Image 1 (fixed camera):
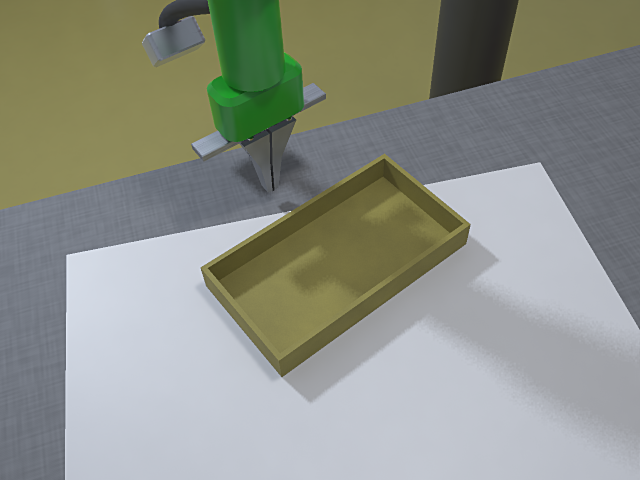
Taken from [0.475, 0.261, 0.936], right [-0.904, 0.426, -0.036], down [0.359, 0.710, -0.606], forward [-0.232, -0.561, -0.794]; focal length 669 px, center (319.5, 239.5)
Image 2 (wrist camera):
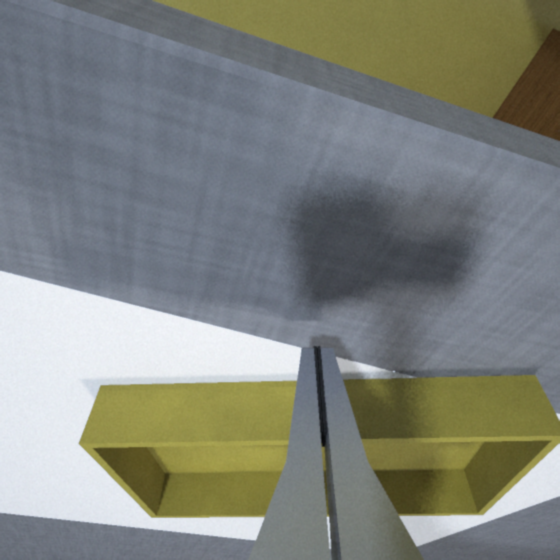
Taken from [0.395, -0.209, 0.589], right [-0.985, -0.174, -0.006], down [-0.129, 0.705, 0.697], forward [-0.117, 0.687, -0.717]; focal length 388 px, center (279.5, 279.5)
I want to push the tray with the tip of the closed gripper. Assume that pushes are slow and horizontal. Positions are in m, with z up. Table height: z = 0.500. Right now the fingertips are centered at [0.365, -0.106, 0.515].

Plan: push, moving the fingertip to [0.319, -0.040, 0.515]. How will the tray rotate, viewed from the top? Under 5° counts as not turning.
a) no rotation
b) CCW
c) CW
c

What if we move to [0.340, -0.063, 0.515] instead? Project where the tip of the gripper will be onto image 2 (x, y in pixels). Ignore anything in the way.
[350, 421]

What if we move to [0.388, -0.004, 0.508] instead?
[225, 452]

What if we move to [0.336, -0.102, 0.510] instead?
[393, 358]
